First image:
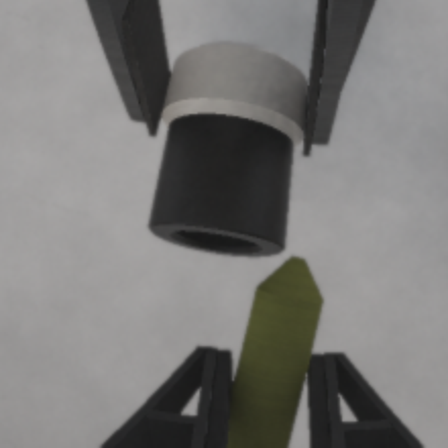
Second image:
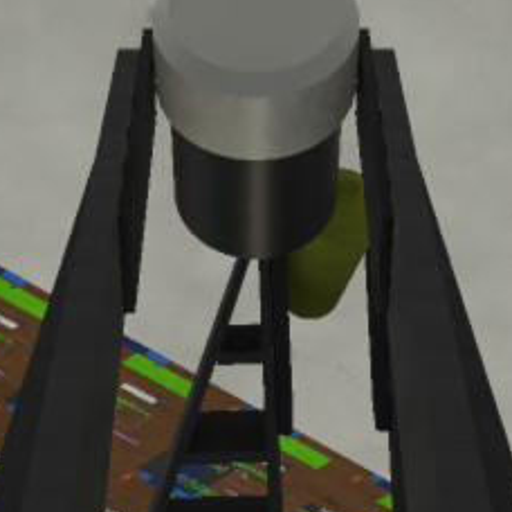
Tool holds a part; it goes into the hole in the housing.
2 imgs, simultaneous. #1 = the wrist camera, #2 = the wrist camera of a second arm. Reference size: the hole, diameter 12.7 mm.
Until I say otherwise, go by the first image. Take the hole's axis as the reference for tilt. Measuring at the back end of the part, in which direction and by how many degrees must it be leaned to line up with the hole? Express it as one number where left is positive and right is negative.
-7°

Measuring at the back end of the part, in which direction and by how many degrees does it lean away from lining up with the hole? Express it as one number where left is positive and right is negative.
+7°
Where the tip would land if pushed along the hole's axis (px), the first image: (298, 252)
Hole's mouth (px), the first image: (215, 242)
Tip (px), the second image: (352, 187)
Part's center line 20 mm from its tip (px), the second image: (326, 243)
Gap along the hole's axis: 0.8 mm
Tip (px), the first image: (298, 257)
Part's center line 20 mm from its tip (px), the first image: (271, 371)
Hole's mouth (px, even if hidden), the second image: (256, 188)
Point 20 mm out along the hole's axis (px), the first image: (199, 364)

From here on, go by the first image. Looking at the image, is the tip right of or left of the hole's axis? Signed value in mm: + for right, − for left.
12.6

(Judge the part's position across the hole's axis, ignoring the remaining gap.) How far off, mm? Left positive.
-12.6 mm
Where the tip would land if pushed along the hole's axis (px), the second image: (353, 184)

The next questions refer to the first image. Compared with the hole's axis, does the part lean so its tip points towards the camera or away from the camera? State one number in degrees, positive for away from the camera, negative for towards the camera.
-17

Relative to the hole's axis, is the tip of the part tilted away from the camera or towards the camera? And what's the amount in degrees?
17° towards

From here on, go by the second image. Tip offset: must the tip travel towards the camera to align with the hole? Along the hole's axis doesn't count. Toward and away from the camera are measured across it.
Yes
